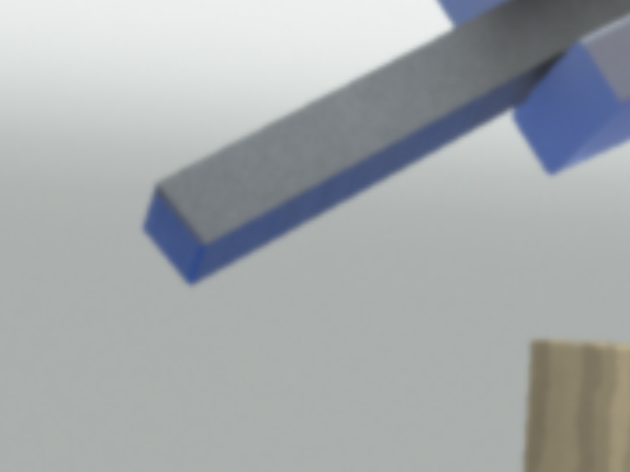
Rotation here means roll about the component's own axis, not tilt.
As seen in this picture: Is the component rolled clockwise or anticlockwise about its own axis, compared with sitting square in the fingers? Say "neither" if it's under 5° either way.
anticlockwise
